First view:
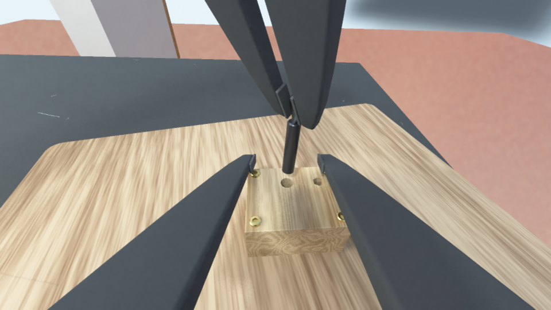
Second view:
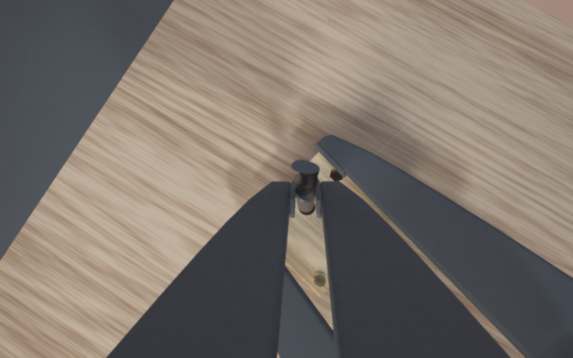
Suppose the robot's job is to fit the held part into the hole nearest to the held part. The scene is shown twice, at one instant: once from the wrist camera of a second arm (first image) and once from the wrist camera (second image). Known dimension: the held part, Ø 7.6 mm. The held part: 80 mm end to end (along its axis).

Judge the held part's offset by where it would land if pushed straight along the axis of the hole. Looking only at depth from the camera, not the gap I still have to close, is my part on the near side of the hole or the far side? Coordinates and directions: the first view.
It's on the far side.
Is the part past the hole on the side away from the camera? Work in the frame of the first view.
Yes
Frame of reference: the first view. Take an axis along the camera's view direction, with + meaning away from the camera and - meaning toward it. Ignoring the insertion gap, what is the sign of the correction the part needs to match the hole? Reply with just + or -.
-
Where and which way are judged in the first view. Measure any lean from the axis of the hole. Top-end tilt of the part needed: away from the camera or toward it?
The top end needs tilting 3° toward the camera.
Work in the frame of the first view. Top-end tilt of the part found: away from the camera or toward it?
The top end is tilted 3° away from the camera.
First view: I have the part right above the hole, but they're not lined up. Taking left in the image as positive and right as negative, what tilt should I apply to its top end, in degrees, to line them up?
2°
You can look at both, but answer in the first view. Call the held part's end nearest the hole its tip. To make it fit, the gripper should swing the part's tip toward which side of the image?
Right
